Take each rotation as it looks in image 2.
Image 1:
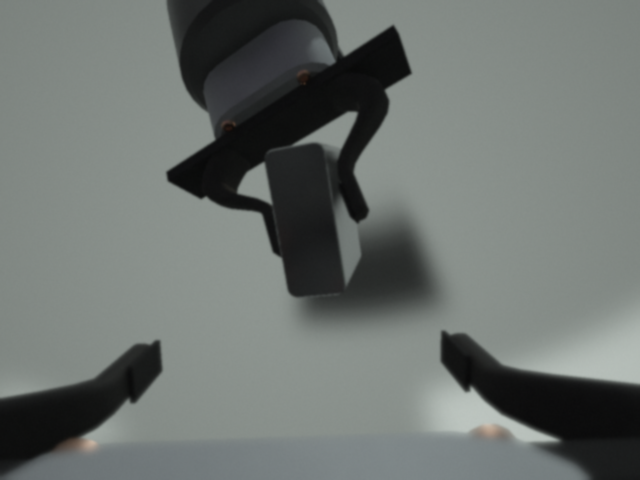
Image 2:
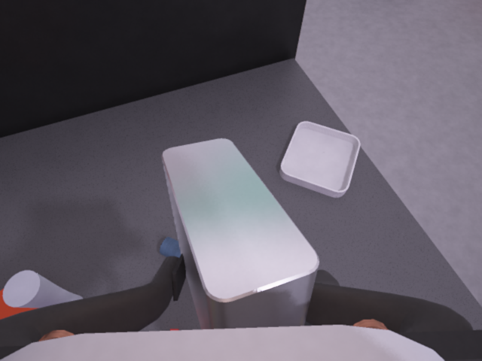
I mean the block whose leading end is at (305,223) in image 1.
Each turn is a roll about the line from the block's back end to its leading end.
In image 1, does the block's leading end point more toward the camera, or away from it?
toward
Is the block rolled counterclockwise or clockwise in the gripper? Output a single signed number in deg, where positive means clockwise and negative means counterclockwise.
-18.9
